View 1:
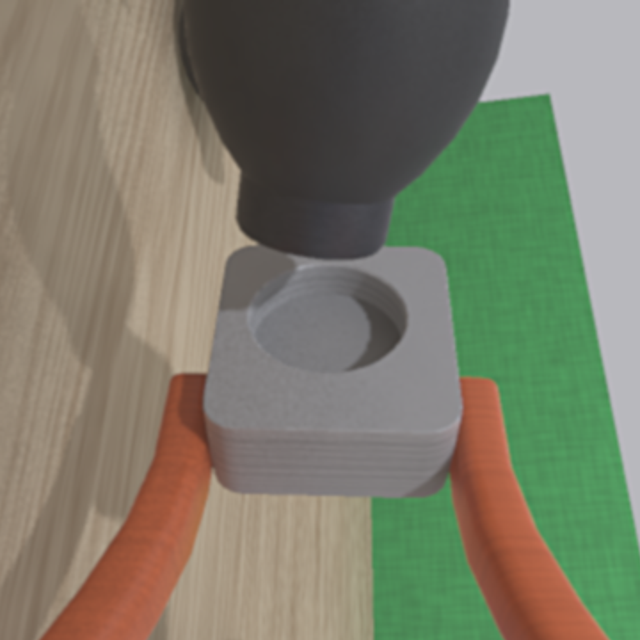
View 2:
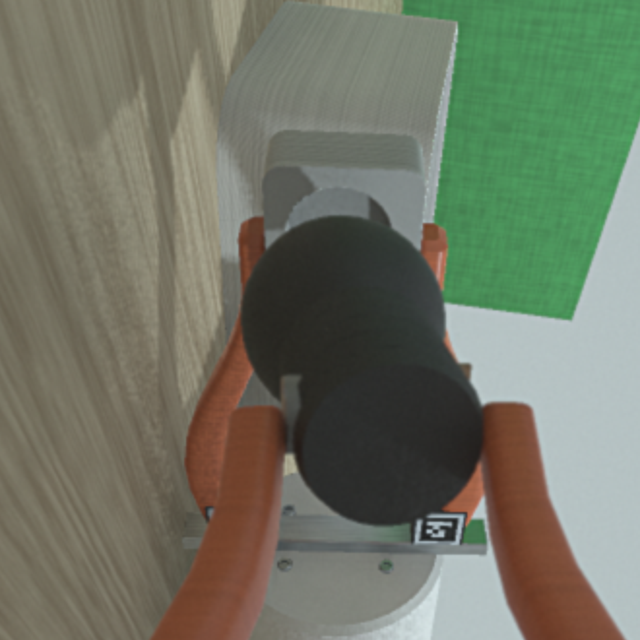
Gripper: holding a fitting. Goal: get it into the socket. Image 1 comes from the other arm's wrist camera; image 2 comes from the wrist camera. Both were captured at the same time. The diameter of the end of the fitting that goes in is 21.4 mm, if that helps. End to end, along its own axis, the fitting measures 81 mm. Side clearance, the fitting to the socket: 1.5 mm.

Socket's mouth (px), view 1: (327, 314)
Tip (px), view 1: (310, 233)
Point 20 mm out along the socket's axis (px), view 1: (329, 205)
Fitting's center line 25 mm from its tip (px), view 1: (340, 39)
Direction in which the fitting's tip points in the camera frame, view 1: [-0.15, 0.85, 0.51]
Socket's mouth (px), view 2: (339, 235)
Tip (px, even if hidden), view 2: (325, 276)
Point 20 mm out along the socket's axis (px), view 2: (337, 287)
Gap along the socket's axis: 15.6 mm
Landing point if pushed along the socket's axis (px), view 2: (327, 236)
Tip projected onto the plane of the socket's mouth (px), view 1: (310, 316)
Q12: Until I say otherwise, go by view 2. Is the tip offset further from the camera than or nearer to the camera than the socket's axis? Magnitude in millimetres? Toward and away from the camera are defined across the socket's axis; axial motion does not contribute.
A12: Further, 0.5 mm
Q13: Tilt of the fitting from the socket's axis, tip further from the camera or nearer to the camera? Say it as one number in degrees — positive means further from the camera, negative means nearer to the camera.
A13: 19.6
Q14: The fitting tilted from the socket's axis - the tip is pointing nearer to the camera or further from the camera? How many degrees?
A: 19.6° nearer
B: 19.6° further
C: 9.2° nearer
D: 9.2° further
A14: B
